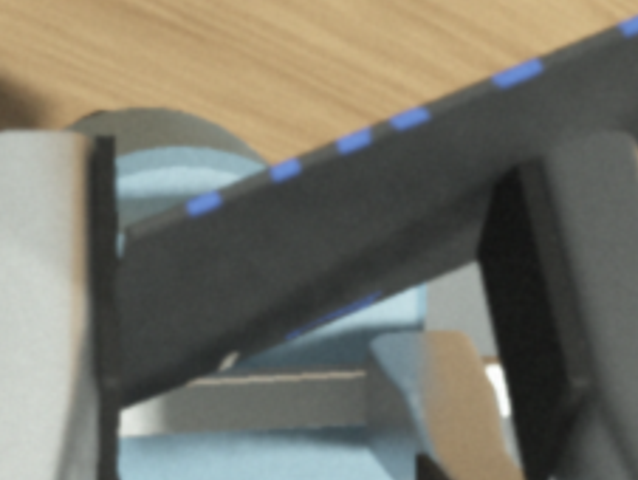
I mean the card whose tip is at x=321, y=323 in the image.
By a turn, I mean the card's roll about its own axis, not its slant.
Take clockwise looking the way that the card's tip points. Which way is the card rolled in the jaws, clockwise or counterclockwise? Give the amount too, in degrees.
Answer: 23° counterclockwise
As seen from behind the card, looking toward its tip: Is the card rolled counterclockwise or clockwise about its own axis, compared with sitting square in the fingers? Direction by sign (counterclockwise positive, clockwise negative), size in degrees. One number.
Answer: 23
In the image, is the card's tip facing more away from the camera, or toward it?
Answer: Away
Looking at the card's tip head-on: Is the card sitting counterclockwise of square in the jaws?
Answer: No
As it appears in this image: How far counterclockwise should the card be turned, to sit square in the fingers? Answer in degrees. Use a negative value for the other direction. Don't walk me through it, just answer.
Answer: -23
